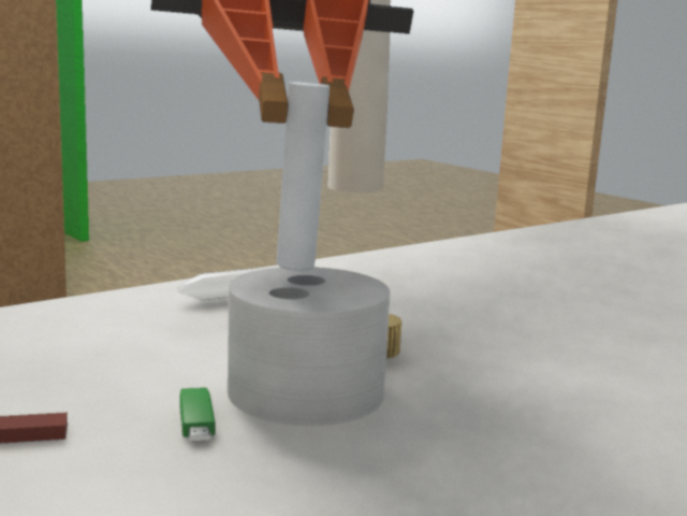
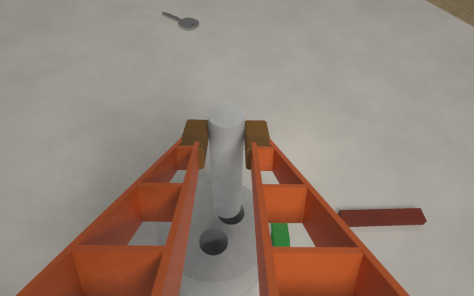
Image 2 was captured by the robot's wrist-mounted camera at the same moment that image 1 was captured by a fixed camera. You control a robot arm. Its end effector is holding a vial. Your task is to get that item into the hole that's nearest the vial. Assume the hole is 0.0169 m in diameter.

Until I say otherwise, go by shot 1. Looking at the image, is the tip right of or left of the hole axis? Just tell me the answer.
Right

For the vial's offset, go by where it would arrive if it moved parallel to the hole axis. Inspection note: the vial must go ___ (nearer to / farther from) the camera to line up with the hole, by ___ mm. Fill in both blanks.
Nearer to, 3.2 mm

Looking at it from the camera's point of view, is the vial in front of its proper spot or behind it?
behind

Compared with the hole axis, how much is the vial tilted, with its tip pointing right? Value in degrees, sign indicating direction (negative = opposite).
-2

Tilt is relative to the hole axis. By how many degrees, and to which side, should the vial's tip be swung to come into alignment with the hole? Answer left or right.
2 degrees, right
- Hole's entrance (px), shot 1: (289, 293)
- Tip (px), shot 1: (295, 266)
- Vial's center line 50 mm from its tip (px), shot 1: (304, 145)
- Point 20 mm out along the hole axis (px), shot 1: (290, 246)
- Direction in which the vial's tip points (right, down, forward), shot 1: [-0.09, 0.96, 0.25]
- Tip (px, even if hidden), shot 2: (227, 207)
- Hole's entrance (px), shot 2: (230, 212)
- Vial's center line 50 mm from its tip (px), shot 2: (226, 151)
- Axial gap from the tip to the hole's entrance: 10.9 mm
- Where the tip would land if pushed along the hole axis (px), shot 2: (226, 216)
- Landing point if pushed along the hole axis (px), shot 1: (294, 291)
